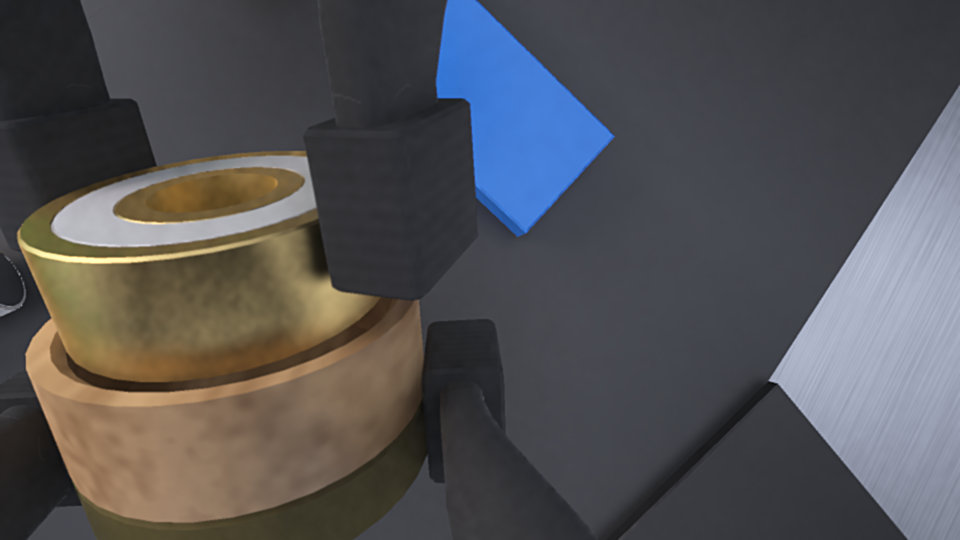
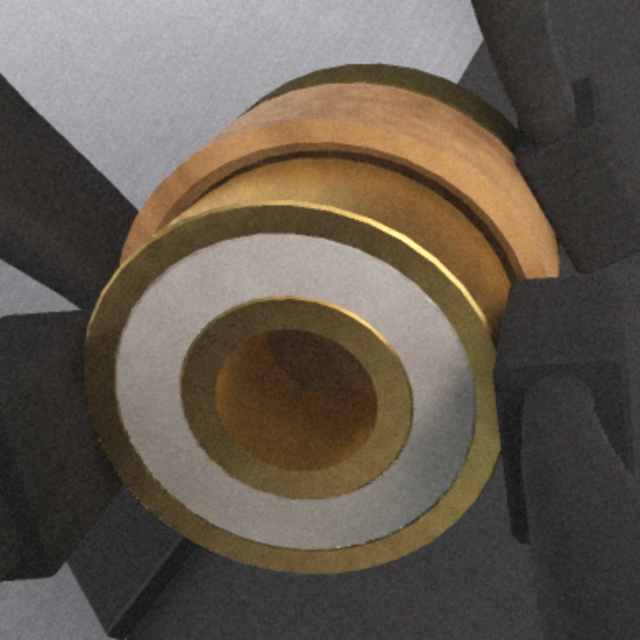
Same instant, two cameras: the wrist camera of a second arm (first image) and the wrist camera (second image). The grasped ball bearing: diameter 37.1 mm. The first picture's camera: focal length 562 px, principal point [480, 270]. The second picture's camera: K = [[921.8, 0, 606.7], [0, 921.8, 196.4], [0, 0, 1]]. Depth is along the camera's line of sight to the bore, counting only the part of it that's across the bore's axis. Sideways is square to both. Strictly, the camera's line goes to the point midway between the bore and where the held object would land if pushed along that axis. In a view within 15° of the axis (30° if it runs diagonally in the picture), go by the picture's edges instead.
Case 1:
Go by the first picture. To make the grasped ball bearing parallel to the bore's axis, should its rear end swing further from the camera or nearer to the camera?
further
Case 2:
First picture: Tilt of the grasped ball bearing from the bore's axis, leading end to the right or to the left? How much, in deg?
2° right
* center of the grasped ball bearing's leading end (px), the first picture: [240, 290]
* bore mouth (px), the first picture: [242, 299]
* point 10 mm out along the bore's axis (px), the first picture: [225, 223]
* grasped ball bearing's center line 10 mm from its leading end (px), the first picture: [220, 215]
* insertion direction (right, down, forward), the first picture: [0.04, 0.92, 0.39]
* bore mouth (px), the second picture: [339, 328]
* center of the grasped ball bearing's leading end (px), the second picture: [336, 335]
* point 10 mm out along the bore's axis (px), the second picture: [312, 382]
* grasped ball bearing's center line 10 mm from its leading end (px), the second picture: [306, 385]
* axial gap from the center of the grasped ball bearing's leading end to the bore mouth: 0.12 cm
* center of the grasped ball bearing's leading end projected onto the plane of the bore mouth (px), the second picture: [339, 328]
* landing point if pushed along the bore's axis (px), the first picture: [242, 299]
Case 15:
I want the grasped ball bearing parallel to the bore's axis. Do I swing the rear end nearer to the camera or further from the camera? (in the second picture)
further
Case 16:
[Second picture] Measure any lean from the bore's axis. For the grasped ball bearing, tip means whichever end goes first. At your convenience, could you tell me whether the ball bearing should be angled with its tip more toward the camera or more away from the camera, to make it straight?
Toward
